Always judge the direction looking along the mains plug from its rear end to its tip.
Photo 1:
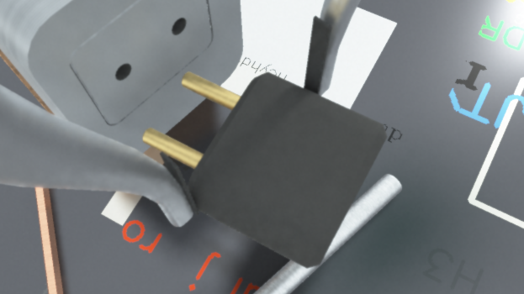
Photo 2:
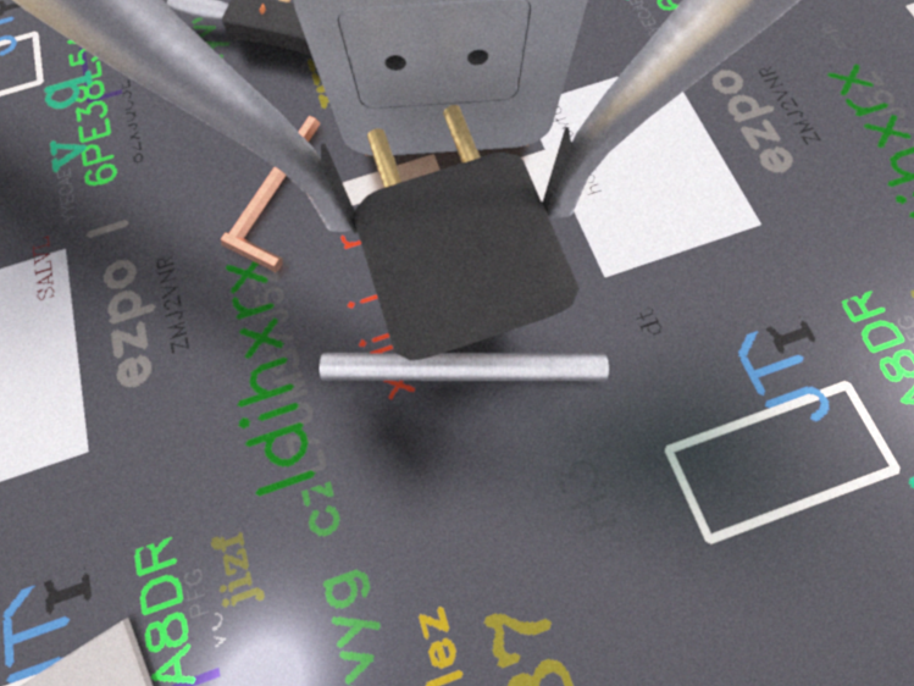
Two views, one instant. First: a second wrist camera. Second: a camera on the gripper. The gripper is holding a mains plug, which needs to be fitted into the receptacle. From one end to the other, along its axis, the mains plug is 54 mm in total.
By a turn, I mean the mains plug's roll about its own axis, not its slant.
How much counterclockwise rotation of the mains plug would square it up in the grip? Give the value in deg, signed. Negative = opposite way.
0
